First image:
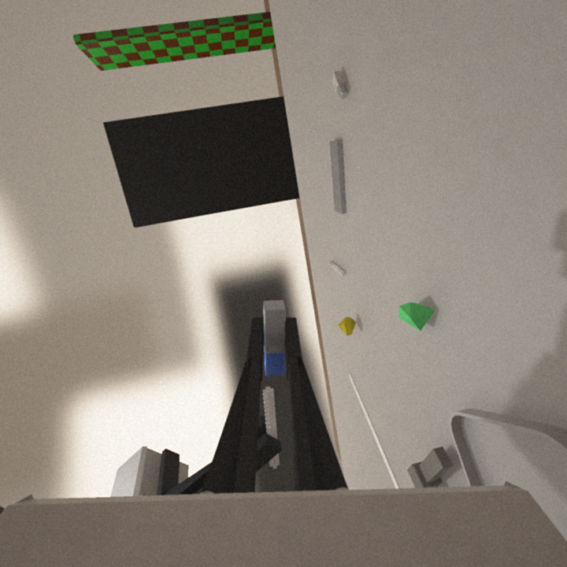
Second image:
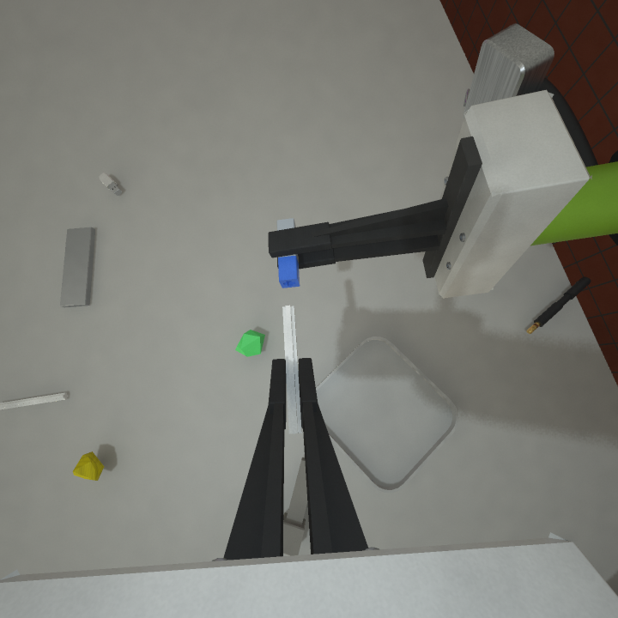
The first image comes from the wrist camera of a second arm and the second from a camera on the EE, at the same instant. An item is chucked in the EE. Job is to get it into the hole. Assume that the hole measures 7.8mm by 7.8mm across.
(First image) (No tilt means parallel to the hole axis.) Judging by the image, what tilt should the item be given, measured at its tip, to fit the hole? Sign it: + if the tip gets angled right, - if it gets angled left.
3°

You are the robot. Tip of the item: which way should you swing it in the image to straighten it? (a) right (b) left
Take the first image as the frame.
a

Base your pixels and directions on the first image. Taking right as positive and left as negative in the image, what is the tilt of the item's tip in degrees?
-3°

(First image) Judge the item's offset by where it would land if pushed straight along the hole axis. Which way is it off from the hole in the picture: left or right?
Left
